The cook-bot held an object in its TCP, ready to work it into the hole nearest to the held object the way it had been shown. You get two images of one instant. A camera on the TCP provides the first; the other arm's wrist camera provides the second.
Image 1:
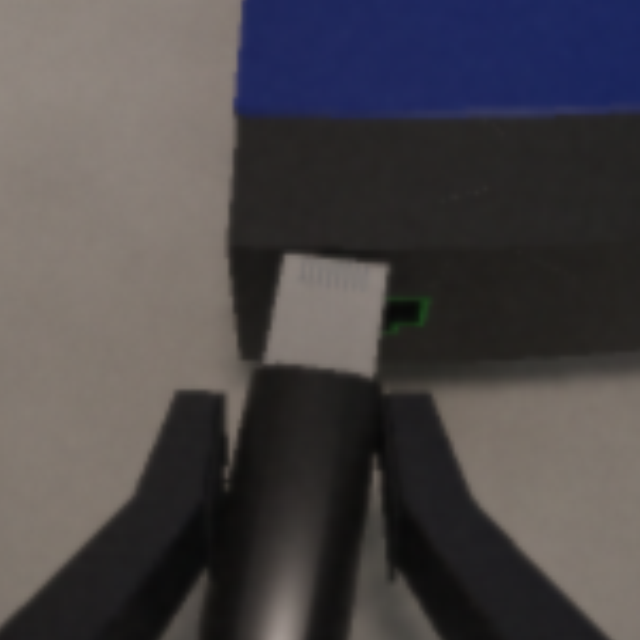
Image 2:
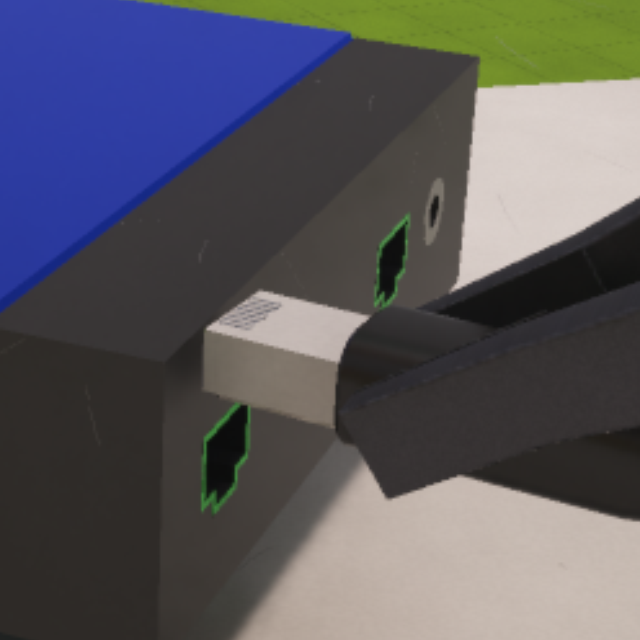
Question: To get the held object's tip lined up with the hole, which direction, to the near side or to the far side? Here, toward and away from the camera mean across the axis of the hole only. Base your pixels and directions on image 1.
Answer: far side
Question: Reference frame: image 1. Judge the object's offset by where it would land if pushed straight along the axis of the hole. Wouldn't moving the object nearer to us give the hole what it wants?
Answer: No
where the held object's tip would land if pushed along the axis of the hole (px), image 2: [213, 335]
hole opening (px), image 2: [226, 448]
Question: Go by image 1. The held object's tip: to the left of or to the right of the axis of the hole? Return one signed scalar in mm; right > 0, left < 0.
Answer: -4.5
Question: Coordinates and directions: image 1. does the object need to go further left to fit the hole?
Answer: no
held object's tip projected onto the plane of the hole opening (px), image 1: [335, 258]
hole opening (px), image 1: [373, 312]
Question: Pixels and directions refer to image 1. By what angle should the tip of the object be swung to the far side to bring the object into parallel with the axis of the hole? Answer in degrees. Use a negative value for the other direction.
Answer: -1
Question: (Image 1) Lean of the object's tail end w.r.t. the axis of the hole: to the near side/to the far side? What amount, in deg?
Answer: near side, 1 degree
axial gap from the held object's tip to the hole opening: 1.8 mm
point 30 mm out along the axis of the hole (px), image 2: [499, 506]
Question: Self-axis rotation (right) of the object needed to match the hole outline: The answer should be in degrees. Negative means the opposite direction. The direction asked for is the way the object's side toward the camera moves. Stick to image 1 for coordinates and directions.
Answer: 0
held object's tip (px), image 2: [230, 339]
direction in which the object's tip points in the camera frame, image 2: [-0.89, -0.24, 0.38]
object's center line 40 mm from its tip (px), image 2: [608, 434]
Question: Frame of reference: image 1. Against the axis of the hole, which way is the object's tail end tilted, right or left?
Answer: left
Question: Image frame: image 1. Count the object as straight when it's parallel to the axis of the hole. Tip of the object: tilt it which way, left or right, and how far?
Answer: 7° to the left
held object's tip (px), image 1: [335, 271]
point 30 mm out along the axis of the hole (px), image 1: [375, 533]
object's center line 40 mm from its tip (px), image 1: [279, 602]
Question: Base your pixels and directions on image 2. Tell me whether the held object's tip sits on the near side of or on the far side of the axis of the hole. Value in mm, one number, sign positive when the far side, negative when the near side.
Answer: -11.6
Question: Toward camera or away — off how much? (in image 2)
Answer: 11.6 mm toward the camera.
